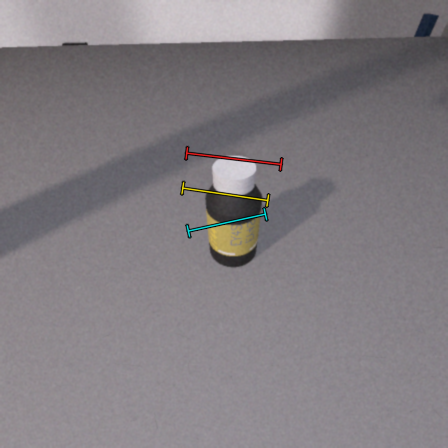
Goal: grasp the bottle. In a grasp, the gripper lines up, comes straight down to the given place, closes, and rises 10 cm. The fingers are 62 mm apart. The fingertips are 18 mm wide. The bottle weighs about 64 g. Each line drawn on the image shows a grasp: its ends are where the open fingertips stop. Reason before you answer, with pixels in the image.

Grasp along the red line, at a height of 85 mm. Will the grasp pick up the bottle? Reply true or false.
Open fingertips: (186, 153) and (281, 164)
Way in: clear.
Between the pads: nothing. They close 4 mm short of it.
Answer: false
